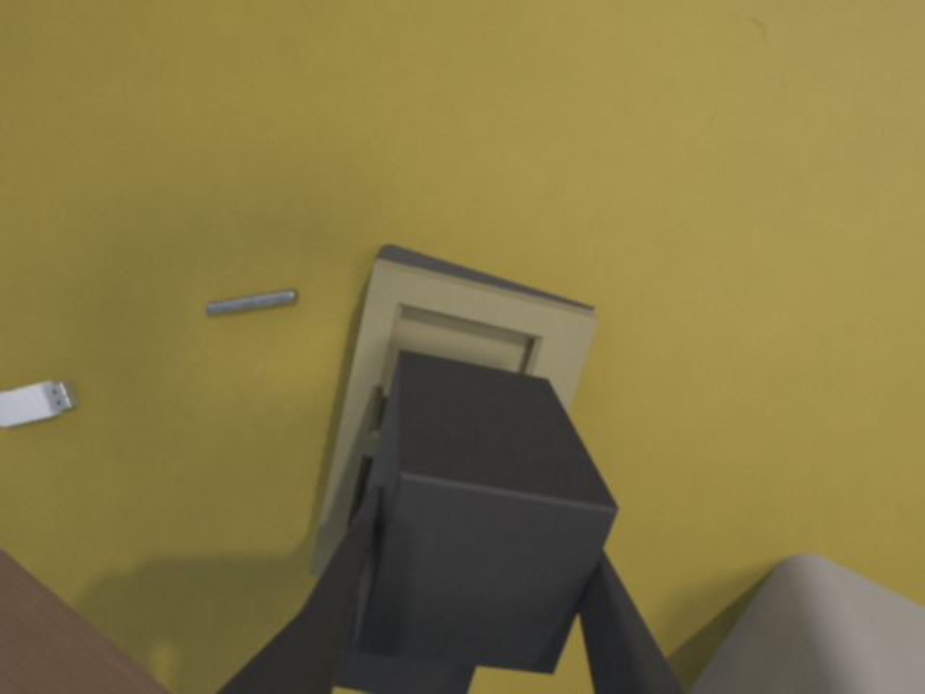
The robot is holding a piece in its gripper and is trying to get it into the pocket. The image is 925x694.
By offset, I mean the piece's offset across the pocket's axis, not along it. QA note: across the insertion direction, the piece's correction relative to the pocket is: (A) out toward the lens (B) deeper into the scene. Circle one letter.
A
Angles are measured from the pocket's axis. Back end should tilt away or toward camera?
toward
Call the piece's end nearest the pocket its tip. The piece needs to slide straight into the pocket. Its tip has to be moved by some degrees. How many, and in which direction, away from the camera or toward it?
2 degrees, away from the camera.
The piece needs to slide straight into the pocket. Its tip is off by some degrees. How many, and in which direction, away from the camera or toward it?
2 degrees, toward the camera.
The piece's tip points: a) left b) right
a
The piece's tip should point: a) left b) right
b
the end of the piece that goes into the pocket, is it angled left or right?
left
